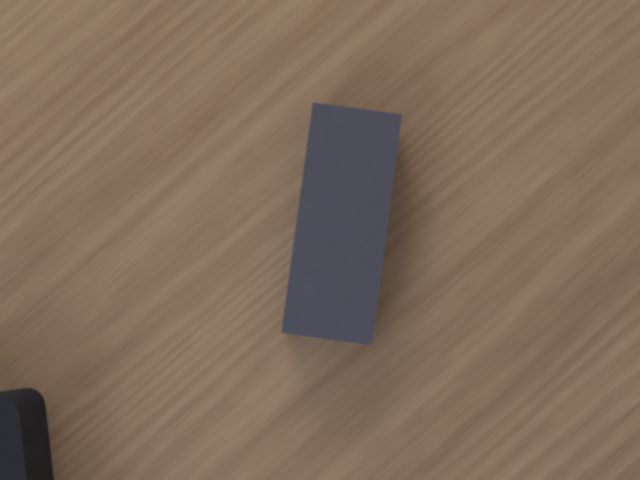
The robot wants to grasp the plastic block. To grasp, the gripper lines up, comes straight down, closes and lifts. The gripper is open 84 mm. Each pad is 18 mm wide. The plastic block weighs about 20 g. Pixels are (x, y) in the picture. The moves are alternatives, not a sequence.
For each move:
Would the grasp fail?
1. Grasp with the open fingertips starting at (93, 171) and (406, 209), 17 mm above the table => Yes.
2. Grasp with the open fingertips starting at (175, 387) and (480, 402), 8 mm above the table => Yes.
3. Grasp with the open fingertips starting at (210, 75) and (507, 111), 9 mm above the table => No.
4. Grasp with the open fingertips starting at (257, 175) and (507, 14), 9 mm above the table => Yes.
